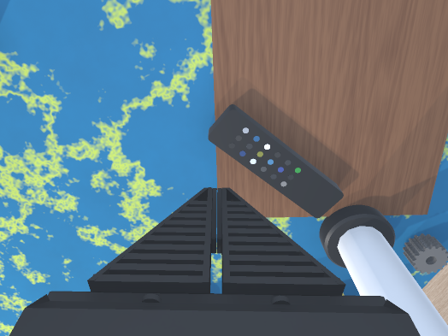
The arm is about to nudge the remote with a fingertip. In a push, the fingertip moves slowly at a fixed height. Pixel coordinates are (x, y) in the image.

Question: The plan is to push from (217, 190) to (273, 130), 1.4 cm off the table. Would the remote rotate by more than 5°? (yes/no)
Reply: yes
